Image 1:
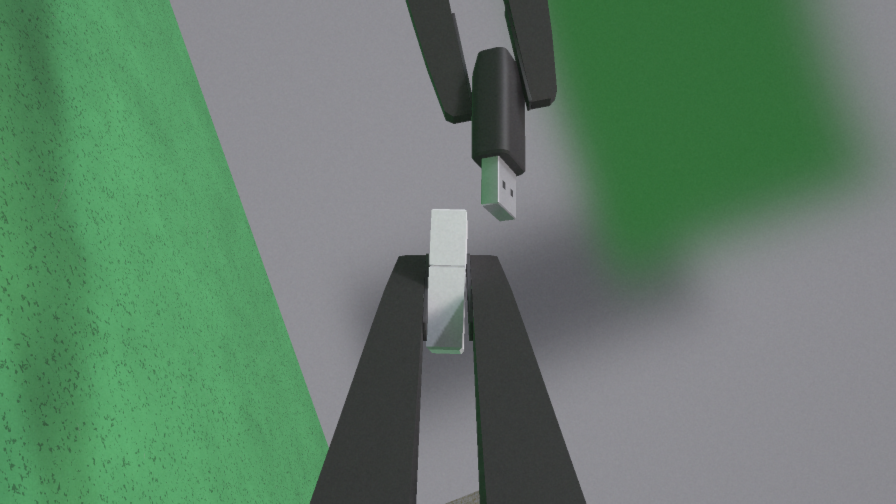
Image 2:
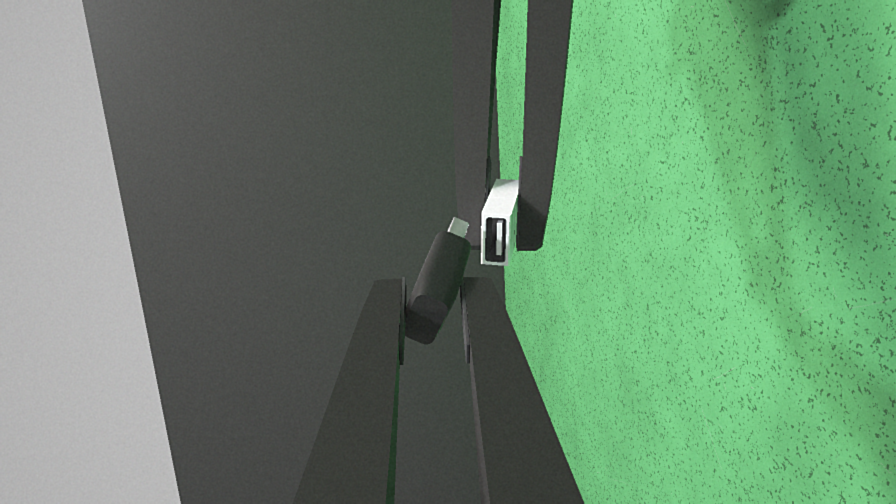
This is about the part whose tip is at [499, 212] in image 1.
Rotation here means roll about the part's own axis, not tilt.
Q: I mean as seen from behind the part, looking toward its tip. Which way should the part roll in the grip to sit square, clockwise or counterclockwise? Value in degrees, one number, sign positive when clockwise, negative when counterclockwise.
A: -22
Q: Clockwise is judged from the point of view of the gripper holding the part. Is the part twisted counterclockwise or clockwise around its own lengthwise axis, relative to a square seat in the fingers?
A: Clockwise
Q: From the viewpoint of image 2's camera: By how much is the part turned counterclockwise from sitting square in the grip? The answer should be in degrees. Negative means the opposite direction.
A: -22
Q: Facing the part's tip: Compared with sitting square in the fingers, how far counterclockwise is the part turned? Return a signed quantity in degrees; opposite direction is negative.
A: 22
